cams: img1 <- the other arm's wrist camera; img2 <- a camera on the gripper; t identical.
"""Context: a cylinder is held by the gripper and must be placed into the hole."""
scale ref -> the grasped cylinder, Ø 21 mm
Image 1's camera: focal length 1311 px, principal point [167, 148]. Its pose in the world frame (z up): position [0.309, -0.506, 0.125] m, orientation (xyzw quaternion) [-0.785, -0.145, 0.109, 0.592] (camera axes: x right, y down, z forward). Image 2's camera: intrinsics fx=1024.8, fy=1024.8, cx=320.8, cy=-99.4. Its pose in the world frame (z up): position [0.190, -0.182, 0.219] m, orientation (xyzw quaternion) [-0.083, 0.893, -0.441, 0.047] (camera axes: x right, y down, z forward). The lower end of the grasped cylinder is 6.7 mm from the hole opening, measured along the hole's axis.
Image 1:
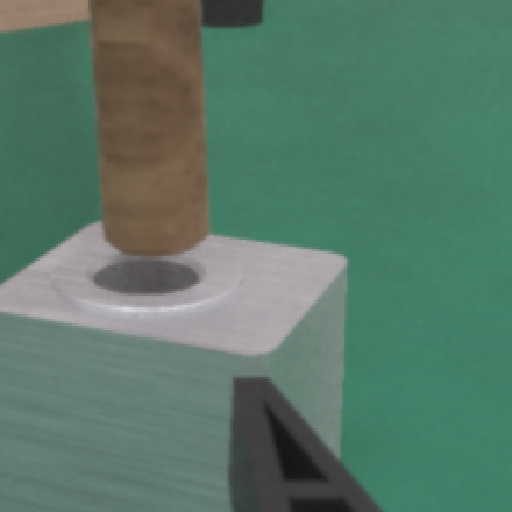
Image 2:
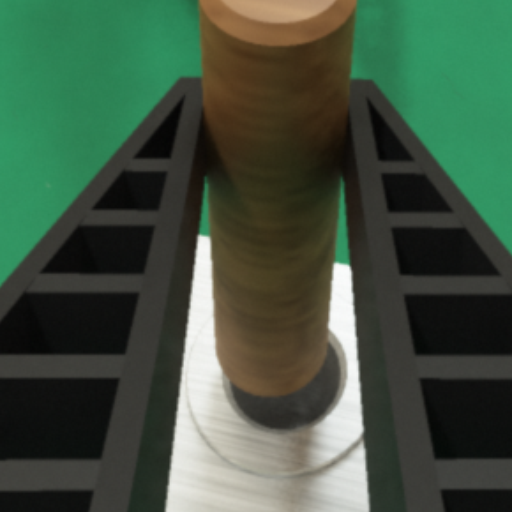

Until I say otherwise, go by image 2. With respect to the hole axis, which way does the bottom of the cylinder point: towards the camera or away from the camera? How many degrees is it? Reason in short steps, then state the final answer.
If it were straight, the cylinder would be seen about 29° from end-on
It's seen about 28° from end-on
Its top leans 29 - 28 = 1° towards the camera, so its bottom points away from the camera
So: 1° away
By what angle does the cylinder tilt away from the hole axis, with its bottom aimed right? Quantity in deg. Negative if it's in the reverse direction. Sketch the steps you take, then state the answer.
Bottom at [271, 346]
50 mm back along its center line: [274, 180]
If it were straight, that would be at [258, 176]
The difference has a component of 15.6 px right
At about 6.39 px/mm, that's 15.6 / 6.39 = 2.4 mm
Its top leans asin(2.4 / 50) = 3° that way, so its bottom points left
So: -3
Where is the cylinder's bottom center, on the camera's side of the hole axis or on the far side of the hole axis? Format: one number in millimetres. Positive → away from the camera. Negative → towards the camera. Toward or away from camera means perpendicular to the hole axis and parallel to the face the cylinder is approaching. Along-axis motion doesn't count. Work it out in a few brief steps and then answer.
Image 2: bottom at [271, 346], hole at [285, 369]
Image 1: bottom at [157, 242], hole at [146, 271]
Let g be the gap along the axis, d the offset away from image 2's camera, and s the offset to the right in image 2
s ≈ -2.3 mm
In image 2 it looks 4.2 mm out along the axis: 0.47 g + 0.88 d + 0.01 s = 4.2
In image 1 it looks 5.7 mm out along the axis: 0.93 g - 0.36 d + 0.03 s = 5.7
Solving: g = 6.7 mm, d = 1.2 mm
So: 1.2
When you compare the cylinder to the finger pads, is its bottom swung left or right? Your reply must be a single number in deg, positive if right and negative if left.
0
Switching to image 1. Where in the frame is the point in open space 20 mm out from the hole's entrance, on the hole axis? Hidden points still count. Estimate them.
[145, 175]
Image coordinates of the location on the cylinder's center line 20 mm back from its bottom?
[152, 144]
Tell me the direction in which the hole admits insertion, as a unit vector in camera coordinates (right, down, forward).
[0.00, 0.96, 0.28]
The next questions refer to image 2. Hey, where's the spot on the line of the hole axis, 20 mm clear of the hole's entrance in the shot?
[281, 311]
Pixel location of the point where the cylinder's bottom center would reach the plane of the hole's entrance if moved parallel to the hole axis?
[272, 364]
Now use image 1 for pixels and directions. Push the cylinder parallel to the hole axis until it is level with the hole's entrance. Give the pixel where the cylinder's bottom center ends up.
[157, 274]
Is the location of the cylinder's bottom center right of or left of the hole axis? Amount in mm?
2.2 mm right
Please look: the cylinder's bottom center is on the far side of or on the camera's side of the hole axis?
Camera's side
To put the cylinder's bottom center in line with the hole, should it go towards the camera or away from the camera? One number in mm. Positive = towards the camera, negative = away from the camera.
-1.4
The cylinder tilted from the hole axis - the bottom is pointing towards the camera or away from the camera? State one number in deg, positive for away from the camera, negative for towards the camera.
-1
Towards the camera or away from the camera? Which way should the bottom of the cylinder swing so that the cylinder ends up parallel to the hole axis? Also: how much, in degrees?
1° away
